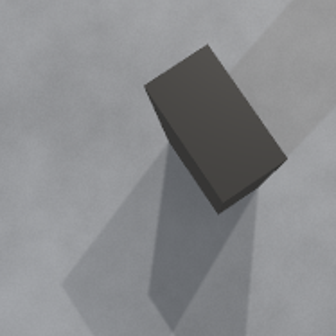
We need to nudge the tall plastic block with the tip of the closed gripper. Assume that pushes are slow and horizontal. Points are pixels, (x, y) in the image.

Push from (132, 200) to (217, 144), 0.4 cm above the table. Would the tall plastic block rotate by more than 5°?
Yes
